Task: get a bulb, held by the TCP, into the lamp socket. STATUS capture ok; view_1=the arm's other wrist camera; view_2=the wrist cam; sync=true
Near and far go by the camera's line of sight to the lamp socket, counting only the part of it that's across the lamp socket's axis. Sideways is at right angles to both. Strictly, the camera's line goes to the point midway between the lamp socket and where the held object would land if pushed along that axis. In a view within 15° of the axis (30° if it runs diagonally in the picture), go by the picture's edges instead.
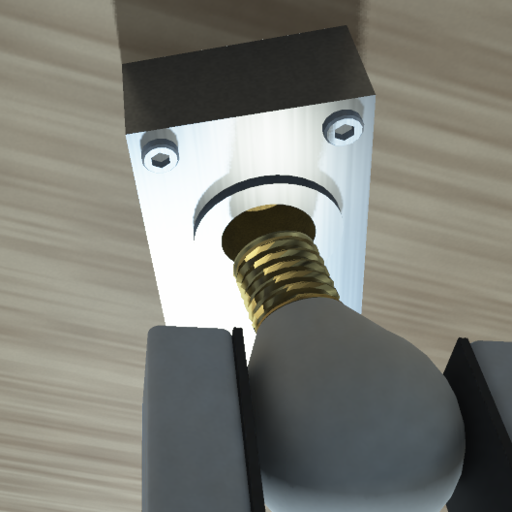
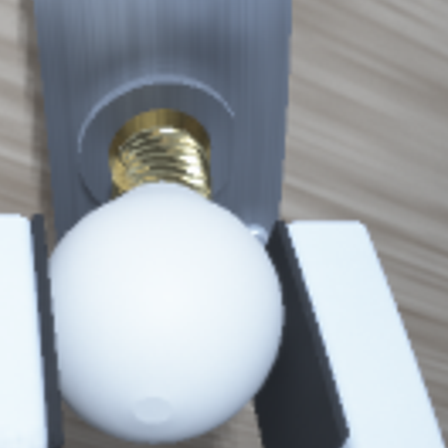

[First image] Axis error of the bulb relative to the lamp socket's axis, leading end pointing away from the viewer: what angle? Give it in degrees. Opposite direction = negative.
-3

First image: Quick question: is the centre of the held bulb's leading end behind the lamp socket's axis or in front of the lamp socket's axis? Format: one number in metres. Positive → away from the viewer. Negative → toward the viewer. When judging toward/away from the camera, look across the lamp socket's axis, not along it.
0.001

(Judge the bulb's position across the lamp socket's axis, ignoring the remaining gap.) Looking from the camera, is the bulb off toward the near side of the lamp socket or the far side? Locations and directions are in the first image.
Far side

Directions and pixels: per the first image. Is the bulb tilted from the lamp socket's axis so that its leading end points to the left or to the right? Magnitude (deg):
8° left

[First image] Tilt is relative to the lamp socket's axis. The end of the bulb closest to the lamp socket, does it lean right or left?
It leans left.

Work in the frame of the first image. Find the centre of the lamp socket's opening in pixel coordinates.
(268, 237)

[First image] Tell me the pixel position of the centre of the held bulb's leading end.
(273, 258)

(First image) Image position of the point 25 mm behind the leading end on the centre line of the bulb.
(317, 364)

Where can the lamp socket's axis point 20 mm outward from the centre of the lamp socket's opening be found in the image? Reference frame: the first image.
(285, 317)

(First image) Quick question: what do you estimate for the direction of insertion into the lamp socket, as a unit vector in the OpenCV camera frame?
[0.01, -0.72, 0.70]

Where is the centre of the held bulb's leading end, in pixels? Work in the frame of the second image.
(162, 166)

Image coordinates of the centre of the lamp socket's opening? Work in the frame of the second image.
(159, 153)

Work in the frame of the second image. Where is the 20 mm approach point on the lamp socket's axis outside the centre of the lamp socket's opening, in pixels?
(176, 225)

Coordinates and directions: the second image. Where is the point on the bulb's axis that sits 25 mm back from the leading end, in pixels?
(160, 259)

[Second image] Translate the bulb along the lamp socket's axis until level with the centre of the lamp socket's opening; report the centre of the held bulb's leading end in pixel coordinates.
(158, 150)

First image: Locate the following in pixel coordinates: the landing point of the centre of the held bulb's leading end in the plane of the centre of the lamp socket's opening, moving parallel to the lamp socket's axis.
(269, 240)
